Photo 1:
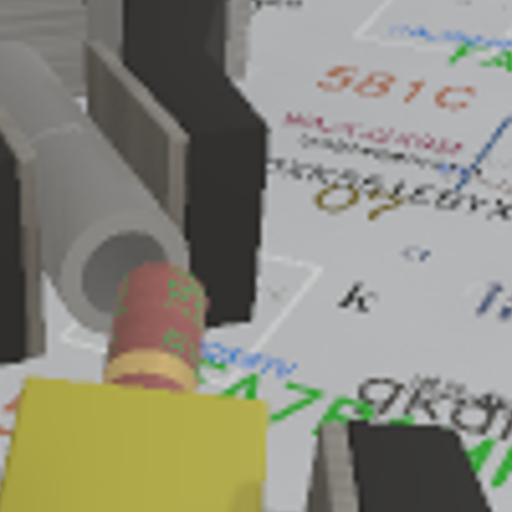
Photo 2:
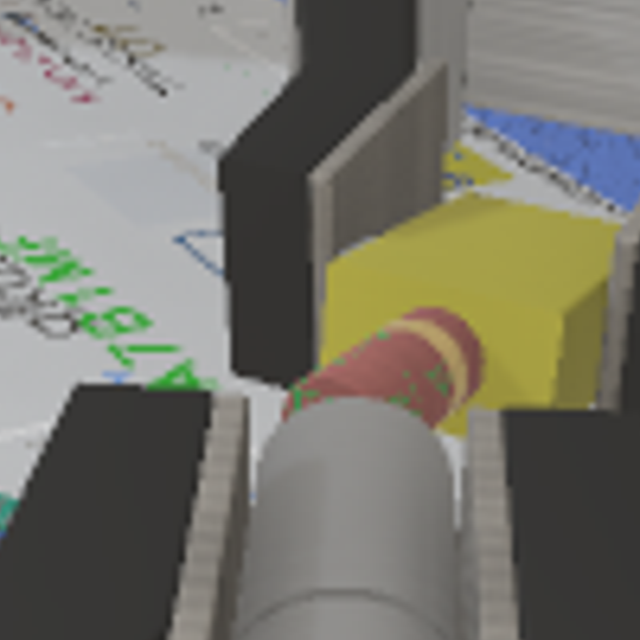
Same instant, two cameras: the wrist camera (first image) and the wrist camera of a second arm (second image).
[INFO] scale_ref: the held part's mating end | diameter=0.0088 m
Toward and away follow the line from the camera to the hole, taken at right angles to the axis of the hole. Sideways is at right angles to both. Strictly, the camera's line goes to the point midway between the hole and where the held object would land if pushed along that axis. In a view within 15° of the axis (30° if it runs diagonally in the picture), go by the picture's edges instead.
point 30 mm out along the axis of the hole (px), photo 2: [365, 275]
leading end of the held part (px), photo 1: [161, 297]
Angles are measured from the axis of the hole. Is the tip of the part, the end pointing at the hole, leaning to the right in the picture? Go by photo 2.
No
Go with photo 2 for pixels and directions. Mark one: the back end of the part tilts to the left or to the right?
right
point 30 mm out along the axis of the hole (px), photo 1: [243, 445]
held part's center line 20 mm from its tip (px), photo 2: [439, 355]
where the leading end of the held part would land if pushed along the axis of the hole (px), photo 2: [328, 478]
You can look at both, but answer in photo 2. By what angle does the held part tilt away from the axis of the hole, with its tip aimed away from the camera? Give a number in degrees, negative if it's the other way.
-11
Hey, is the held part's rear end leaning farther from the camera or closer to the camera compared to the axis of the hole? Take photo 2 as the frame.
farther
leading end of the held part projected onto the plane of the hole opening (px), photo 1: [142, 270]
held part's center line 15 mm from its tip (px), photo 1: [147, 407]
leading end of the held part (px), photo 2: [331, 434]
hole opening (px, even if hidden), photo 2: [354, 481]
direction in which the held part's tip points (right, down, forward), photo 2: [-0.42, 0.40, -0.81]
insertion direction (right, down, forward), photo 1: [-0.34, -0.64, 0.69]
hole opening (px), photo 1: [125, 274]
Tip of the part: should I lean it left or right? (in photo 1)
Left.
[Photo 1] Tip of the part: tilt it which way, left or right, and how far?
27° to the left
